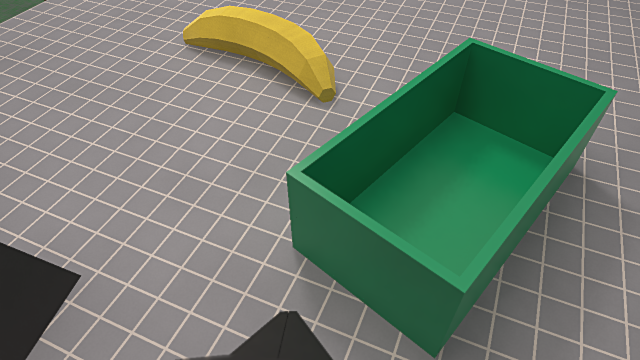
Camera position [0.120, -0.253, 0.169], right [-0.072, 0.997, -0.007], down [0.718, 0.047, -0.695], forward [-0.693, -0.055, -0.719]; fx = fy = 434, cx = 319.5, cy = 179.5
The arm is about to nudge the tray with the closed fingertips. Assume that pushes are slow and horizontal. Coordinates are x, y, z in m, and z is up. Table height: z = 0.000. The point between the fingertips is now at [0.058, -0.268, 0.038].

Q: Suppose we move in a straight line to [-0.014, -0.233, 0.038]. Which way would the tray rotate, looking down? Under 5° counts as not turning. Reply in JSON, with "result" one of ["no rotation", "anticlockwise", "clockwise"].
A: {"result": "clockwise"}
